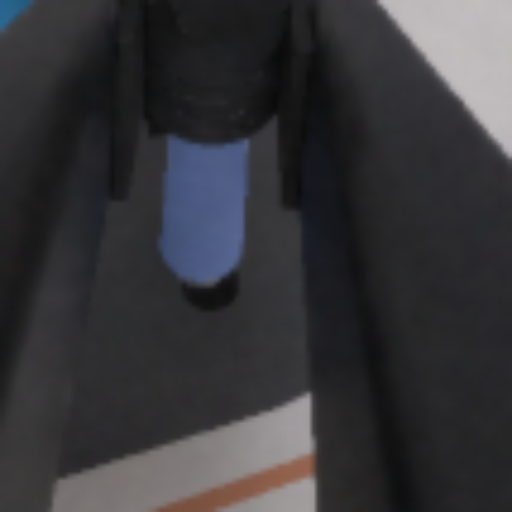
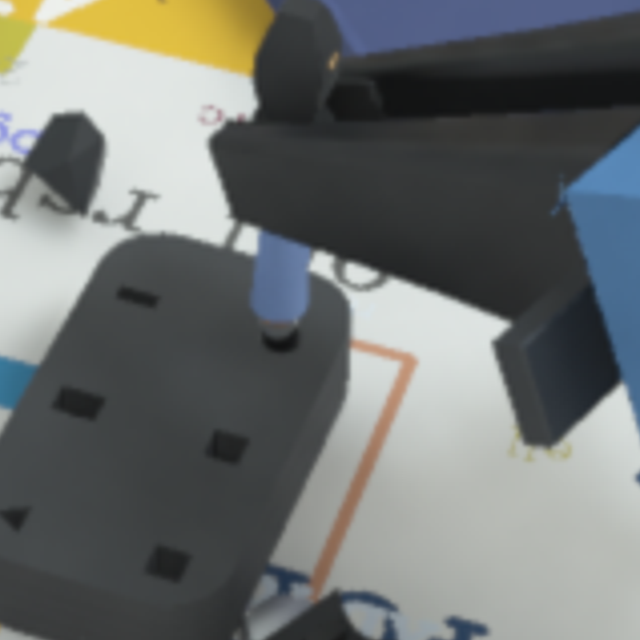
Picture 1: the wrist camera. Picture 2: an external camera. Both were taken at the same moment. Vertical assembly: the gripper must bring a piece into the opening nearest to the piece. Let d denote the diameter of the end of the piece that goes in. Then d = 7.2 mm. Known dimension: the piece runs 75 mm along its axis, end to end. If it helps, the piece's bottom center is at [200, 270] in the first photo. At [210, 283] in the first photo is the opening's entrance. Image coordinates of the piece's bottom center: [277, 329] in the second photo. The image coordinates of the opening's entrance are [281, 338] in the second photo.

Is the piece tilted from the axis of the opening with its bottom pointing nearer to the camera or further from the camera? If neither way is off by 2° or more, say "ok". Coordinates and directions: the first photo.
ok

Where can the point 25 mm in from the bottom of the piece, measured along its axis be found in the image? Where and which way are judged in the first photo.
[207, 161]

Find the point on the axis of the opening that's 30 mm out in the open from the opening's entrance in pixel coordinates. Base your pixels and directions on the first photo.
[207, 152]

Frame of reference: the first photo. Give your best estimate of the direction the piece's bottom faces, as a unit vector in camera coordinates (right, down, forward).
[-0.08, 0.68, 0.72]

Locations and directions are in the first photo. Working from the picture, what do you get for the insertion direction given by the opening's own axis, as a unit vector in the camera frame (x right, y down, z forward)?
[-0.04, 0.69, 0.73]

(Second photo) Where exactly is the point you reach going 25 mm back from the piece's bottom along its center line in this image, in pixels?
[284, 227]

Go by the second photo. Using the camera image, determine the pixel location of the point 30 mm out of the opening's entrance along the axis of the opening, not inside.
[285, 219]

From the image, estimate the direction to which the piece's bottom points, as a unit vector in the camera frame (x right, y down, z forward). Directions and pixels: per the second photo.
[-0.05, 0.77, 0.63]

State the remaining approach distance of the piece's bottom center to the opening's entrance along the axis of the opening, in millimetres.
3 mm

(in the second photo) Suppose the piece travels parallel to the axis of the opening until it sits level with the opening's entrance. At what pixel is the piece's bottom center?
[276, 341]

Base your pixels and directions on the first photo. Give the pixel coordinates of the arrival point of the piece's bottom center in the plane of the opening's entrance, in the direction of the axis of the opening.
[200, 283]

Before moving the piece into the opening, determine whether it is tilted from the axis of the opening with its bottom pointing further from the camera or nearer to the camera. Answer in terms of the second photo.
Nearer

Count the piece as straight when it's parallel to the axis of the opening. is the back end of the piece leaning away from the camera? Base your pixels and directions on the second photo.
yes
